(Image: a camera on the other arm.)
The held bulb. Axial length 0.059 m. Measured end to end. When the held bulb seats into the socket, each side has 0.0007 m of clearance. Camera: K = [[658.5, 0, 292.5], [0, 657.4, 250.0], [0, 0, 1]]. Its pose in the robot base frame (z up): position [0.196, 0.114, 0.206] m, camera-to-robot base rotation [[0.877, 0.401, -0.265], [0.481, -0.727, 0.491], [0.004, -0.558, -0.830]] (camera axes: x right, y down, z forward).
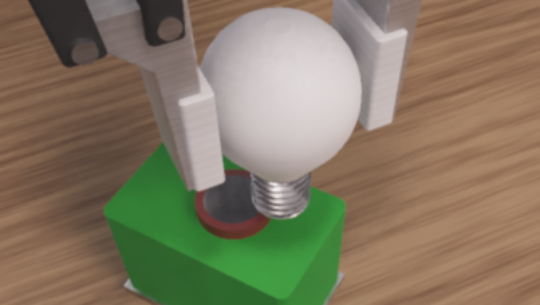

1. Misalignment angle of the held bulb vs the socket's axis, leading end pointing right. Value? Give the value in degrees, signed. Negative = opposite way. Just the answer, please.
0

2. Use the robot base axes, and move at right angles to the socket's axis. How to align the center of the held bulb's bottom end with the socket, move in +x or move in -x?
-x

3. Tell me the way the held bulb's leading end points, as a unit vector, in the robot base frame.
[0.00, 0.00, -1.00]

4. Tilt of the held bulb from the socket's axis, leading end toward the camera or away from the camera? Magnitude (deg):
0°

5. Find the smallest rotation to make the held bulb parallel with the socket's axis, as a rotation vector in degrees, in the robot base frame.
[0, 0, 0]

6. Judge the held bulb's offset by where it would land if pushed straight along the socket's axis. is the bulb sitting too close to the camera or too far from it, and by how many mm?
too close to the camera, 6 mm

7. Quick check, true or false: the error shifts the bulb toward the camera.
True

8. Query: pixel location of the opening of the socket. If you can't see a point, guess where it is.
(234, 198)

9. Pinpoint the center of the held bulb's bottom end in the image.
(281, 197)

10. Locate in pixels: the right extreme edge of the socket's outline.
(264, 196)

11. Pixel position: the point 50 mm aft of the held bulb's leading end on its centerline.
(278, 58)

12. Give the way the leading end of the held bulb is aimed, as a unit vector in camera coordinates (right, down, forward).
[0.00, 0.56, 0.83]

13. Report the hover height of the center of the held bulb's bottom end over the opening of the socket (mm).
7 mm

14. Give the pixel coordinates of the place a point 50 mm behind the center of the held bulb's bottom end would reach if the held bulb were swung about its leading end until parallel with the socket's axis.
(278, 58)

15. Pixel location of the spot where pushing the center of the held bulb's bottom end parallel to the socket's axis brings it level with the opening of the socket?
(281, 211)

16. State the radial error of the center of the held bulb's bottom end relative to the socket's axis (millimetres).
15 mm
